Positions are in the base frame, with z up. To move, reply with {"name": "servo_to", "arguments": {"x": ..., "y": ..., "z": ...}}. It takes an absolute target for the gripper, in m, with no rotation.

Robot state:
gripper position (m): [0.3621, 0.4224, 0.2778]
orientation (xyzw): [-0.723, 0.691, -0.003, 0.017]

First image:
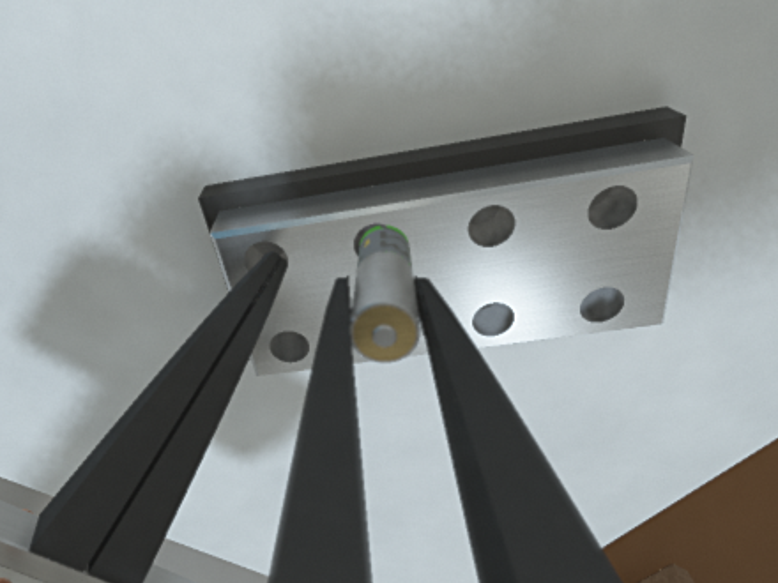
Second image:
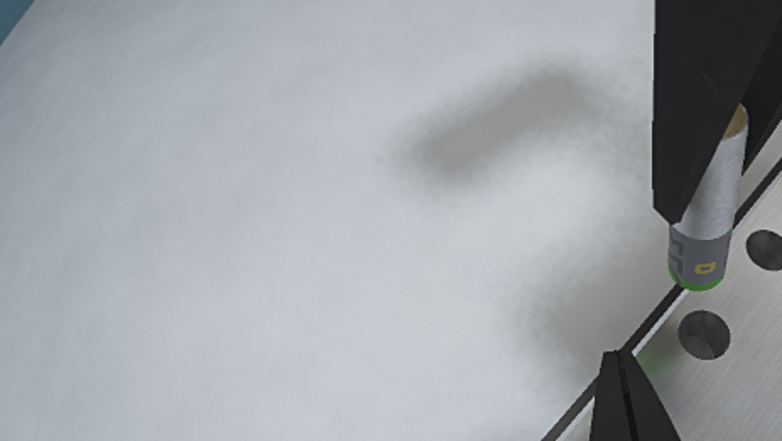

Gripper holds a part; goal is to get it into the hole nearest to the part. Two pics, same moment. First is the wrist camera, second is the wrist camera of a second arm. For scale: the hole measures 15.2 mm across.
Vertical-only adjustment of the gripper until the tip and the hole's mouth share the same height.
{"name": "servo_to", "arguments": {"x": 0.3621, "y": 0.4224, "z": 0.2555}}
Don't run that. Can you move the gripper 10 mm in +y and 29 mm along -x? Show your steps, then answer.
Now at [0.3621, 0.4224, 0.2778]
Move by [-0.0290, 0.0100, 0.0000]
x: 0.3621 - 0.0290 = 0.3331
y: 0.4224 + 0.0100 = 0.4324
z: 0.2778 + 0.0000 = 0.2778
=> {"name": "servo_to", "arguments": {"x": 0.3331, "y": 0.4324, "z": 0.2778}}
